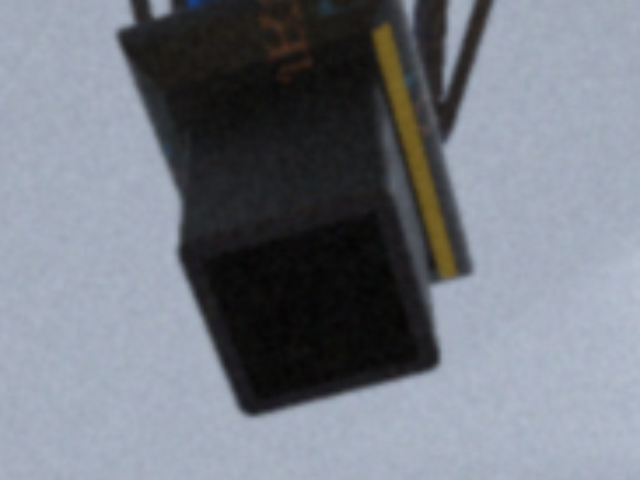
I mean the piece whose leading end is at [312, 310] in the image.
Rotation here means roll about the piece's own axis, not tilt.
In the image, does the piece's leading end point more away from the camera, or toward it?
toward

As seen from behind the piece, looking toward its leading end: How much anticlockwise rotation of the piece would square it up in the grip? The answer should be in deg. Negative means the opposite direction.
19

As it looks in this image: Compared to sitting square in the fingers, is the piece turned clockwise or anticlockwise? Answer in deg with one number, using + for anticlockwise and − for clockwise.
19
